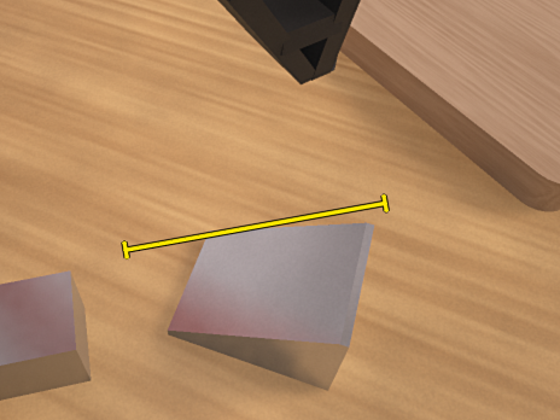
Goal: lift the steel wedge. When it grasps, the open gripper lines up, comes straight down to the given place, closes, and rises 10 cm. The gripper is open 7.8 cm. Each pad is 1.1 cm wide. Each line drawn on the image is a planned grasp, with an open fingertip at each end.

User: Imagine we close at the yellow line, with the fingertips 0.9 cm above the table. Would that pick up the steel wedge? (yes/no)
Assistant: no
